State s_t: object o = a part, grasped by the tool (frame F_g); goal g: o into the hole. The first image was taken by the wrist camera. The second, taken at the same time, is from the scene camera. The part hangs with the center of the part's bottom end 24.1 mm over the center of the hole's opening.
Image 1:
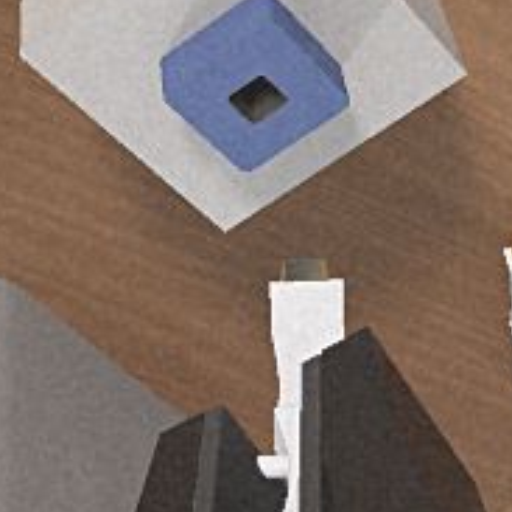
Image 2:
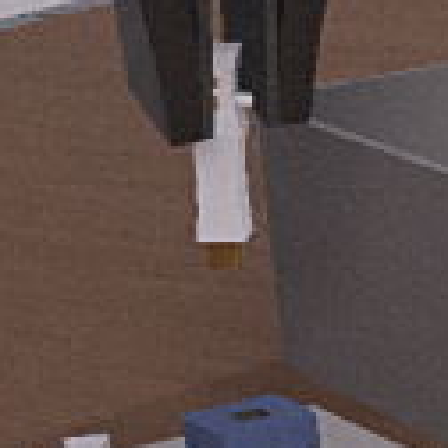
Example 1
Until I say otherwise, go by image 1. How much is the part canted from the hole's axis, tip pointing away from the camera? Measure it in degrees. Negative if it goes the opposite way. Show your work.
Tip at [303, 276]
10 mm back along its center line: [309, 335]
If it were straight, that would be at [316, 341]
The difference has a component of 6.7 px toward the camera
At about 6.2 px/mm, that's 6.7 / 6.2 = 1.1 mm
Its back end leans asin(1.1 / 10) = 6° that way, so its tip points away from the camera
So: 6

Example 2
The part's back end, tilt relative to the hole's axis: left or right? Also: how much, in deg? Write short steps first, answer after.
Tip at [303, 276]
10 mm back along its center line: [309, 335]
If it were straight, that would be at [316, 341]
The difference has a component of 5.6 px left
At about 9.2 px/mm, that's 5.6 / 9.2 = 0.6 mm
Its back end leans asin(0.6 / 10) = 3° that way, so its tip points right
So: 3° left

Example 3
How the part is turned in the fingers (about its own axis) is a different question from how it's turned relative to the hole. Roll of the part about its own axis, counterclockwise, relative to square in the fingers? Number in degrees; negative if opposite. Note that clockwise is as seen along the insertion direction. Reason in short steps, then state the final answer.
Across its tip, its midline runs from [280, 276] to [326, 275]
Square in the fingers, that would run from [283, 286] to [323, 265]
So it's rolled about 31° clockwise
So: -31

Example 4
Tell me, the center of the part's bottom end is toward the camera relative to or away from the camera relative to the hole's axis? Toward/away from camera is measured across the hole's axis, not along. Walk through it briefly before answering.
Image 1: tip at [303, 276], hole at [258, 100]
Image 2: tip at [227, 263], hole at [249, 414]
Let g be the gap along the axis, d the offset away from image 1's camera, and s the offset to the right in image 1
s ≈ 1.4 mm
In image 1 it looks 20.6 mm out along the axis: 0.62 g + 0.78 d = 20.6
In image 2 it looks 25.1 mm out along the axis: 0.96 g + 0.27 d + 0.03 s = 25.1
Solving: g = 24.1 mm, d = 7.3 mm
So: away
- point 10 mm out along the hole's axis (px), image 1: [267, 152]
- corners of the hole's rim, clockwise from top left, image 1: [226, 99], [262, 74], [289, 101], [253, 125]
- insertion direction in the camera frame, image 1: [-0.15, -0.62, 0.77]
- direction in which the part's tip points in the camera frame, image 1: [-0.07, -0.54, 0.84]
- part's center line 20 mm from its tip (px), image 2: [219, 148]
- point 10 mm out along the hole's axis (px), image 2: [242, 356]
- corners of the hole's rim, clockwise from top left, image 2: [226, 415], [257, 407], [271, 414], [240, 421]
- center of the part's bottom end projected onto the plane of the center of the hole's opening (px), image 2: [244, 403]
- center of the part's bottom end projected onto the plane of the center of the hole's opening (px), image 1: [277, 141]
